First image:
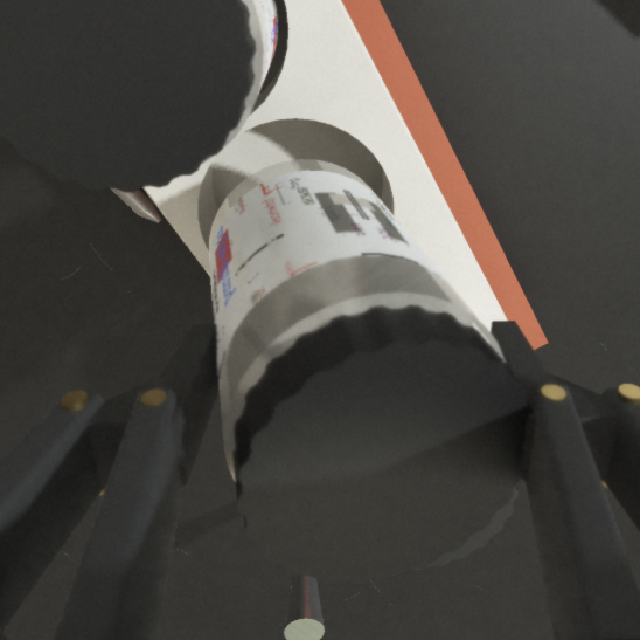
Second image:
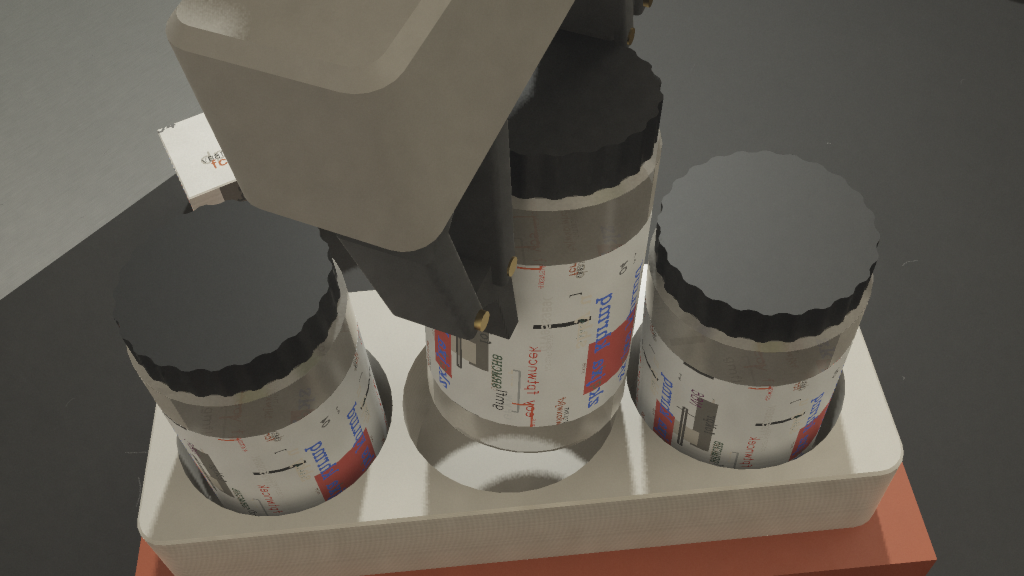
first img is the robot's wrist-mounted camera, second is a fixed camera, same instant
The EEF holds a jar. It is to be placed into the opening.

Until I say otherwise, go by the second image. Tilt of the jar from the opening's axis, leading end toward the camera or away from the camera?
toward
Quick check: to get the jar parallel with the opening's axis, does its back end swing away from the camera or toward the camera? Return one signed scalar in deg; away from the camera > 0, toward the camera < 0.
-8.6
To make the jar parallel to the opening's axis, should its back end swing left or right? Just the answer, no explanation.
left
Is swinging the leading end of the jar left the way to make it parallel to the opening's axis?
no
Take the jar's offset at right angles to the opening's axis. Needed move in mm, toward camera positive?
-2 mm
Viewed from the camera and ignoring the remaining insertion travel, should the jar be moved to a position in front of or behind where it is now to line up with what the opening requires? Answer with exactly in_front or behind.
behind
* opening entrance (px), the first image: [297, 215]
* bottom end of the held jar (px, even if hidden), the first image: [300, 244]
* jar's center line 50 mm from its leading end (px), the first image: [332, 320]
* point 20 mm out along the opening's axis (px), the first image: [296, 238]
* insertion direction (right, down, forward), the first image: [-0.09, -0.40, 0.91]
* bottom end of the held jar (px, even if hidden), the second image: [526, 377]
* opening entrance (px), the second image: [509, 393]
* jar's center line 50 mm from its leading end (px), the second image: [532, 256]
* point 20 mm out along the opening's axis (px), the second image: [506, 359]
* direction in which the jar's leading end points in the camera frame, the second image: [-0.03, 0.73, 0.69]
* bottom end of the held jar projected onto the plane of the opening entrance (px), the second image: [527, 397]
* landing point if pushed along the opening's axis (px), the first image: [300, 230]
